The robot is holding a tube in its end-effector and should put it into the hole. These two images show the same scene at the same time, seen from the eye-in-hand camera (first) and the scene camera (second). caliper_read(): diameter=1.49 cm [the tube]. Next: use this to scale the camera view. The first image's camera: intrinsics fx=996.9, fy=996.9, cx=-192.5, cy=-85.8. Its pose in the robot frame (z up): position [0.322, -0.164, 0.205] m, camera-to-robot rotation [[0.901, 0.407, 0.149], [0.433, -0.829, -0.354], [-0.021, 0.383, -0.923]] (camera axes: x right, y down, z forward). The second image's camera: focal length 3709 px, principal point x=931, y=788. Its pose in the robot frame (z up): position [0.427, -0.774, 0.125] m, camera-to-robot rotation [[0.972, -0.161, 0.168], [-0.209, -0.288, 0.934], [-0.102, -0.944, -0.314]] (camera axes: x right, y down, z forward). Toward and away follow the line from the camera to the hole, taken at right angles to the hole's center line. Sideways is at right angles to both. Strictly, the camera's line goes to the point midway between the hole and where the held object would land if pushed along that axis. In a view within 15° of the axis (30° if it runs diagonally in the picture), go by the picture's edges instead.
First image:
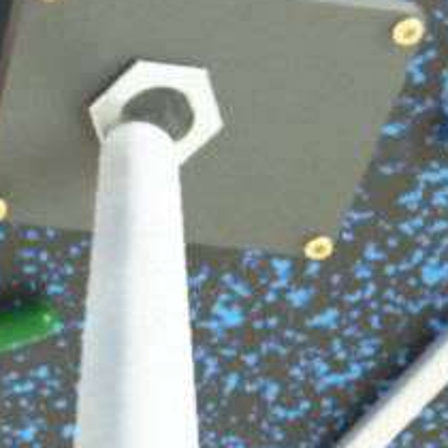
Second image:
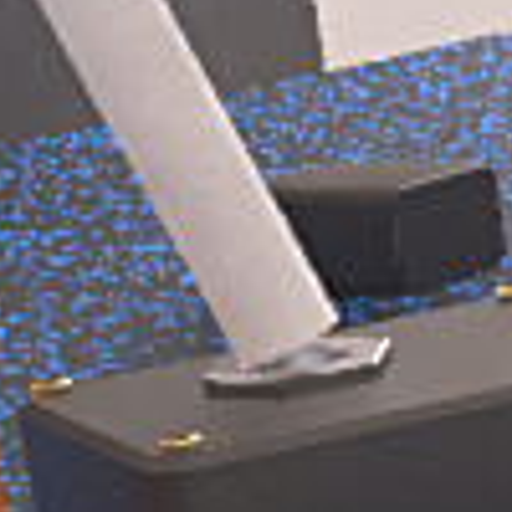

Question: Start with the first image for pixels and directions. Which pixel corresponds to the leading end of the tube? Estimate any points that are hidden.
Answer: x=137, y=156
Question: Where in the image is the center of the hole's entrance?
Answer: x=156, y=118
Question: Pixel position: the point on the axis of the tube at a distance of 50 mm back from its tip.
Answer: x=136, y=286
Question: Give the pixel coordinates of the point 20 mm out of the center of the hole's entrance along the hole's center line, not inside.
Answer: x=188, y=178
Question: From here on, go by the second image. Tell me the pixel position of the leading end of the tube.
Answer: x=290, y=342
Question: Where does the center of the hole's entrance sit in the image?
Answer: x=296, y=357
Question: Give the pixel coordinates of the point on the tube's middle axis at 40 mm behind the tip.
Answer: x=148, y=85
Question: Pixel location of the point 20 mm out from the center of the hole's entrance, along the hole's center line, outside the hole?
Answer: x=274, y=218
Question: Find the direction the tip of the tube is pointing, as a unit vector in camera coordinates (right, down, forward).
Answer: [0.43, 0.84, 0.33]
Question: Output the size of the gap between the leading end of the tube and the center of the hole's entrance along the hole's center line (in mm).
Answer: 4 mm
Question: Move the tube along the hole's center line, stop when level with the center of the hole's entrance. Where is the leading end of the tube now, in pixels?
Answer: x=294, y=368
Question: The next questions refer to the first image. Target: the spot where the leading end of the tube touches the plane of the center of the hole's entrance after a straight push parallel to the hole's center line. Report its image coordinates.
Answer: x=133, y=145
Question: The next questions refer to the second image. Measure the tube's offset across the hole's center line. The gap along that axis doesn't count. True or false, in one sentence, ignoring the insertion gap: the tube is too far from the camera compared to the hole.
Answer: False, it is not too far from the camera.
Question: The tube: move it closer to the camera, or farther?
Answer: Farther
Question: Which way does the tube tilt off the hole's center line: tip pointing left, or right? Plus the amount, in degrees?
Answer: right, 20 degrees
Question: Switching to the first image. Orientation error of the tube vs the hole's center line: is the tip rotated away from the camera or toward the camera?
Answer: away
